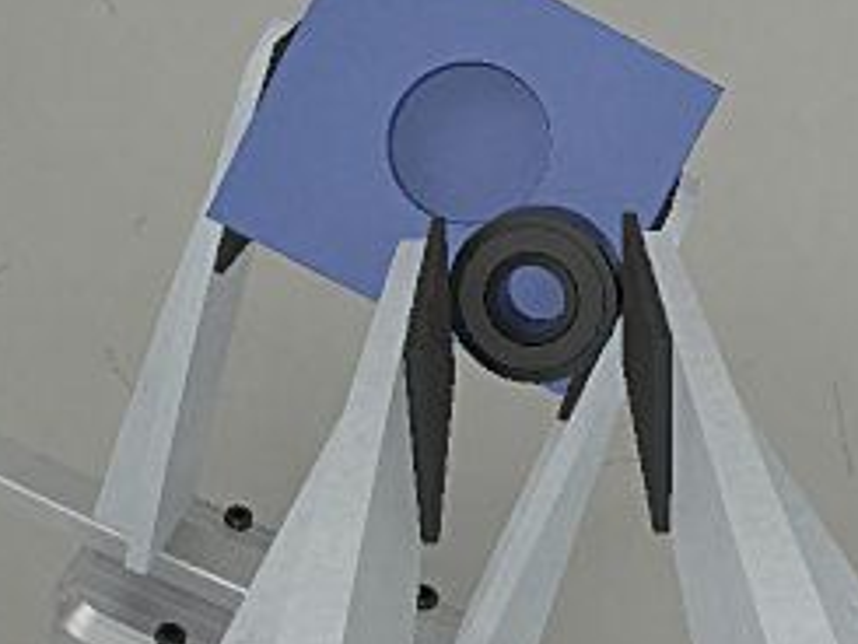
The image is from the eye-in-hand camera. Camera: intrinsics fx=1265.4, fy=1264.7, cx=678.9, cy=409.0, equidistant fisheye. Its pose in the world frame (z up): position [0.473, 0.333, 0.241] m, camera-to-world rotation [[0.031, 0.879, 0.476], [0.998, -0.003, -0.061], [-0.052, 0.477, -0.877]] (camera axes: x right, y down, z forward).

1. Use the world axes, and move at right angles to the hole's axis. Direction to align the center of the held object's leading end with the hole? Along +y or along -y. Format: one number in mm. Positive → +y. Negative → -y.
-7
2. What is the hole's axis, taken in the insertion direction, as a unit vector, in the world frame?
[0.30, -0.17, -0.94]
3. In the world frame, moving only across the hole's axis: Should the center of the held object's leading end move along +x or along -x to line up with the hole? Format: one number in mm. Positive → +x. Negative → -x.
-15
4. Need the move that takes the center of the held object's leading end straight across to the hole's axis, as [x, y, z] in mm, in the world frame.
[-14.7, -7.2, -3.3]
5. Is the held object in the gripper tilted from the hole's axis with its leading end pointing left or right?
right
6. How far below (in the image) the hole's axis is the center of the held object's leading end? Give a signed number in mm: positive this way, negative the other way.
15
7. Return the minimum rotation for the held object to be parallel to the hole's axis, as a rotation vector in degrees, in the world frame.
[-10, -5, -2]
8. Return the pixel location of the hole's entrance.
(468, 142)
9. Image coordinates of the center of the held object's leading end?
(541, 287)
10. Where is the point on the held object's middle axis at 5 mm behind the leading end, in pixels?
(533, 297)
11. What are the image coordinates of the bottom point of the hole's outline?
(469, 225)
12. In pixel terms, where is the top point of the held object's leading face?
(539, 204)
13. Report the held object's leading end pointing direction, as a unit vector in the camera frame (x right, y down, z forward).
[0.05, -0.27, 0.96]
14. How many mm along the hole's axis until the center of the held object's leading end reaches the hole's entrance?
Hard to tell from nearly end-on: probably 2 to 17 mm. A look from the side would settle it.
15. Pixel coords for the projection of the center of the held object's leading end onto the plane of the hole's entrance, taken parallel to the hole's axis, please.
(540, 280)
